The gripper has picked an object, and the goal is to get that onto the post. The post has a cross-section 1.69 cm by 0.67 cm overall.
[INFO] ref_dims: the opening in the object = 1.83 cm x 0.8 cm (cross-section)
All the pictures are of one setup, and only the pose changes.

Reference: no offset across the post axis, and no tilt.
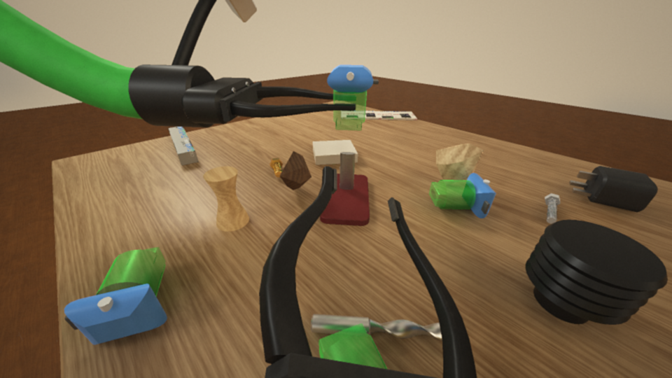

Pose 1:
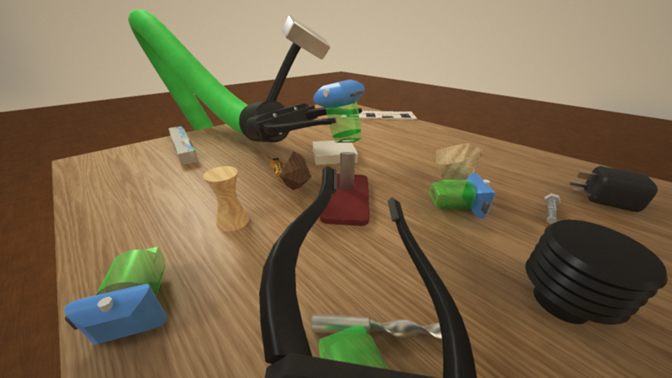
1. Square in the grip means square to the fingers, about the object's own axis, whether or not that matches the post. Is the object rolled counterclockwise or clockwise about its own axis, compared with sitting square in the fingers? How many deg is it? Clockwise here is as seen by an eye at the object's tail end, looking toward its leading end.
counterclockwise, 4 deg
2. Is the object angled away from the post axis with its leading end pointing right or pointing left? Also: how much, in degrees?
right, 14 deg
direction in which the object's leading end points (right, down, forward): [0.22, 0.89, 0.39]

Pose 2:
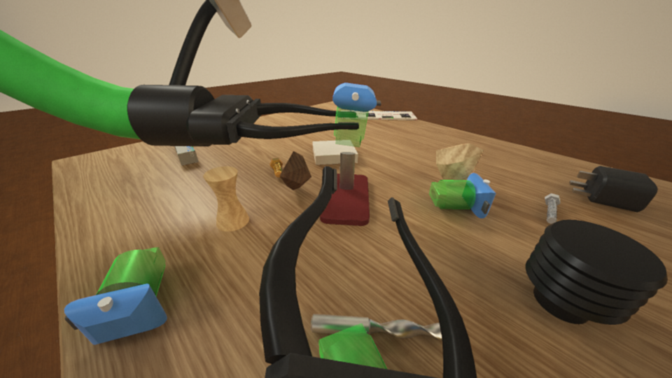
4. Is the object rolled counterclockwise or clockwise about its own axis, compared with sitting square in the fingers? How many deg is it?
clockwise, 3 deg
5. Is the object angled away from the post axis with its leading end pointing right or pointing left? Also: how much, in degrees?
left, 6 deg
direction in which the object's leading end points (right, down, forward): [-0.12, 0.84, 0.53]

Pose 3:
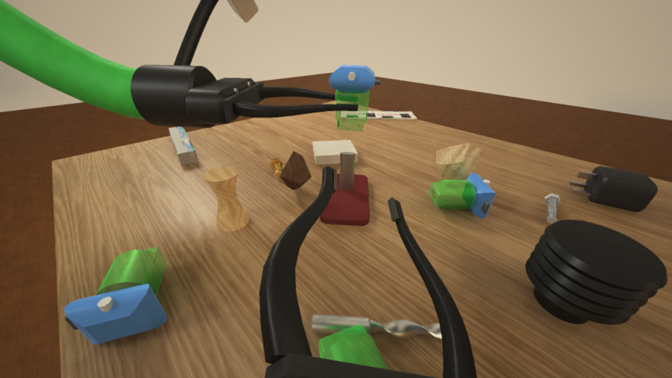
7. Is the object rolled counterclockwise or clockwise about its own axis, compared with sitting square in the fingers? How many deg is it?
clockwise, 3 deg
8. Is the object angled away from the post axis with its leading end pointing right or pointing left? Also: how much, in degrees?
0 deg
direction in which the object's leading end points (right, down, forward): [-0.01, 0.85, 0.53]

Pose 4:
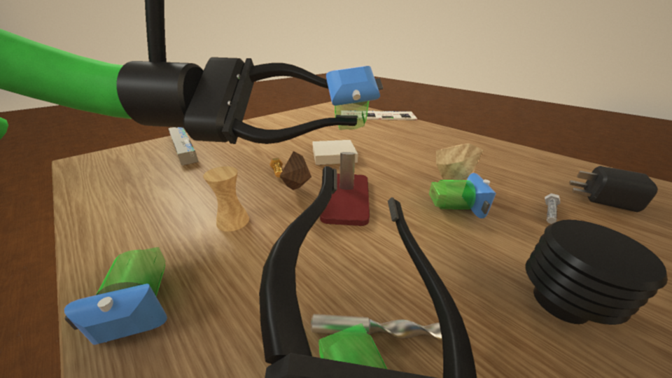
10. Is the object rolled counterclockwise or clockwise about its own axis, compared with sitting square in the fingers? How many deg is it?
counterclockwise, 14 deg
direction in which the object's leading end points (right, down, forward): [0.02, 0.43, 0.90]

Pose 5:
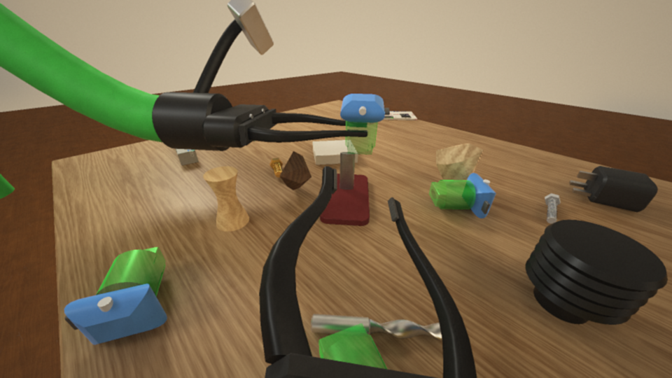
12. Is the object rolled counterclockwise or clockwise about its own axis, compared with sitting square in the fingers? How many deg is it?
0 deg
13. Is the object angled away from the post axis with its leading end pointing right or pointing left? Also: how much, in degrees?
0 deg
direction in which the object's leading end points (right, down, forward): [0.00, 0.76, 0.65]

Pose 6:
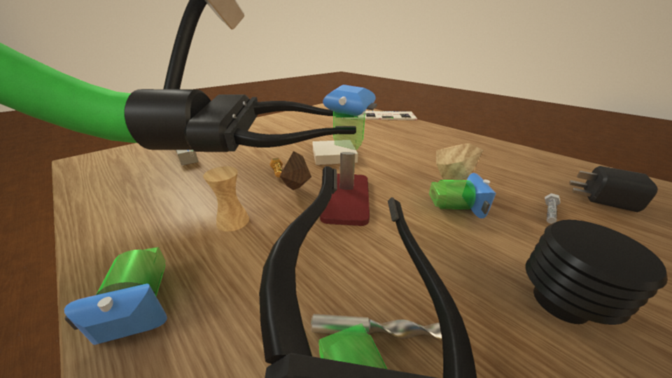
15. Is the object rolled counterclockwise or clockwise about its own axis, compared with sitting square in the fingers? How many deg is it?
clockwise, 26 deg
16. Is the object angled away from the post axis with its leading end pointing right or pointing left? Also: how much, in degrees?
0 deg
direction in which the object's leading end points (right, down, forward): [0.00, 0.78, 0.62]

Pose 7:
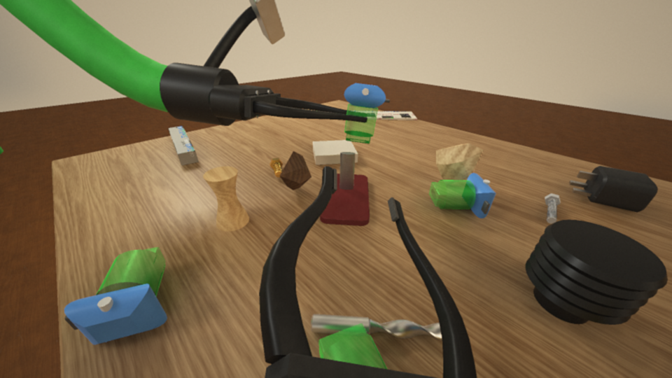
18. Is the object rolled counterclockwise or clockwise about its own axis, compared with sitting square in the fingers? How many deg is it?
counterclockwise, 1 deg
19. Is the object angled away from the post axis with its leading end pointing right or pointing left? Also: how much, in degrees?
left, 6 deg
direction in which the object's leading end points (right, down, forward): [-0.12, 0.91, 0.39]
